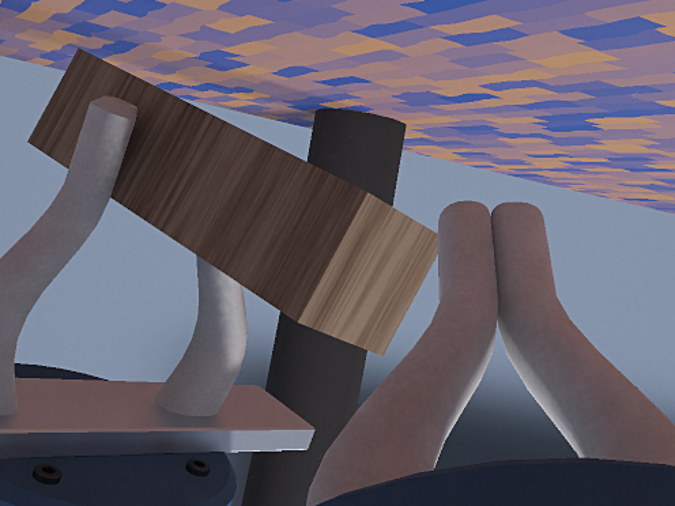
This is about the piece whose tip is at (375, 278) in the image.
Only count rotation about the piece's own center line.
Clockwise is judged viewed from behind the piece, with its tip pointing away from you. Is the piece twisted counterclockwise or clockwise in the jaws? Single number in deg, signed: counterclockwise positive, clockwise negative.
12
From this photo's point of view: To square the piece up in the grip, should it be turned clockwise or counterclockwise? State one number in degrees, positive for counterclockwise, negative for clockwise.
12
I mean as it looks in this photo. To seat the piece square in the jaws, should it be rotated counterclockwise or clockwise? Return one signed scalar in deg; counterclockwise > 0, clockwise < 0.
12
